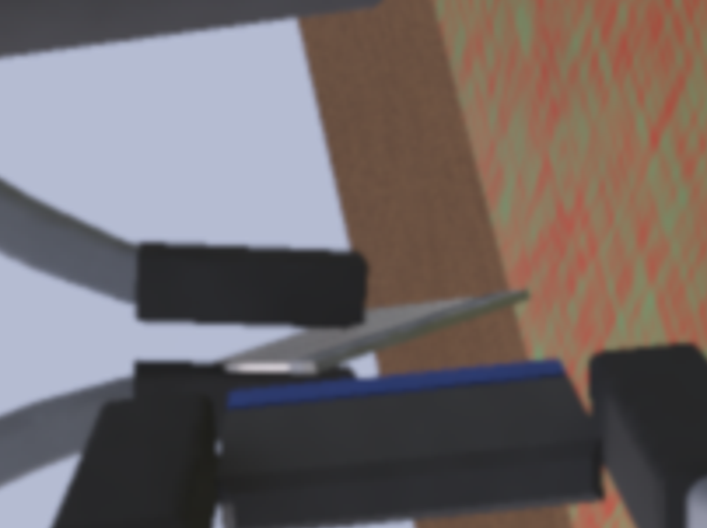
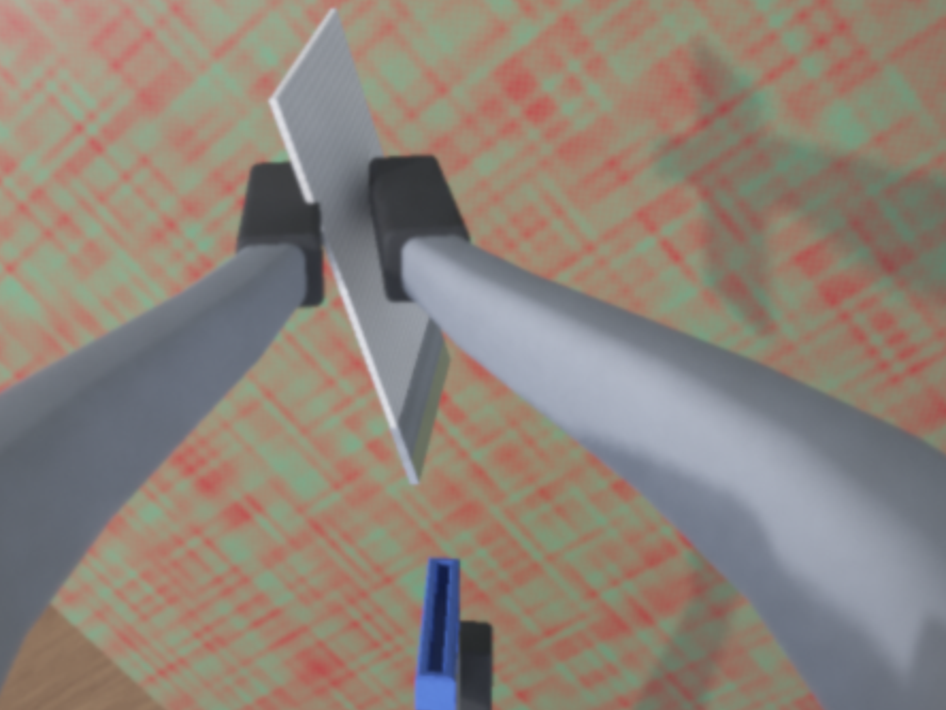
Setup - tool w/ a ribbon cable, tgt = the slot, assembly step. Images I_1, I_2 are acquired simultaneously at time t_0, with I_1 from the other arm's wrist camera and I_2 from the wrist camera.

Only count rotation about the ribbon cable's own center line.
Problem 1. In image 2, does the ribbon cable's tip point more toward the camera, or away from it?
Away

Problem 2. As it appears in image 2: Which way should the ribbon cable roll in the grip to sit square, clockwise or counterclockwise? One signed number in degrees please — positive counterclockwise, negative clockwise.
17

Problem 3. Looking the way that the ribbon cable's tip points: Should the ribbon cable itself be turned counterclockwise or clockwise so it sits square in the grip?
Counterclockwise

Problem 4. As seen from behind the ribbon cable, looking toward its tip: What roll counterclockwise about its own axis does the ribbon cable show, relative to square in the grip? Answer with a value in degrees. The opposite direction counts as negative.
-17
